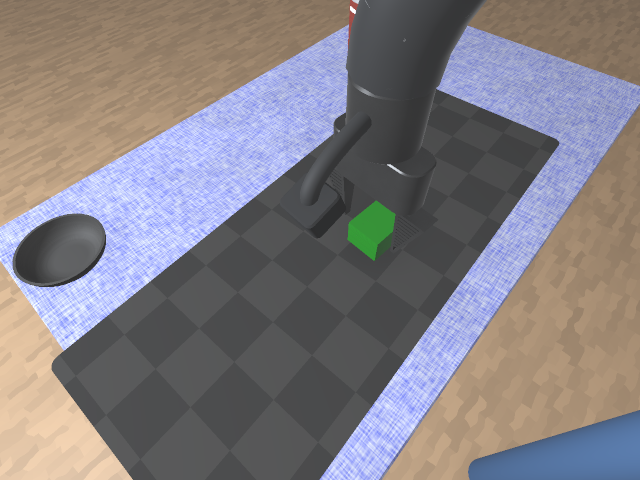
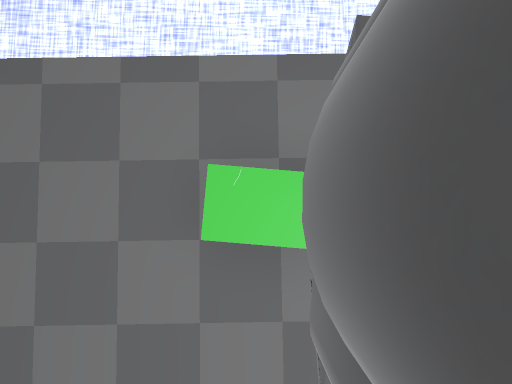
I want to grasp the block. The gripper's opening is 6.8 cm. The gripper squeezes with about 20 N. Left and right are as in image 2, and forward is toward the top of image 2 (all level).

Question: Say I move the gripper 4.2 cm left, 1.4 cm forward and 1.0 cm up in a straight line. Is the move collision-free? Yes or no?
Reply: Yes
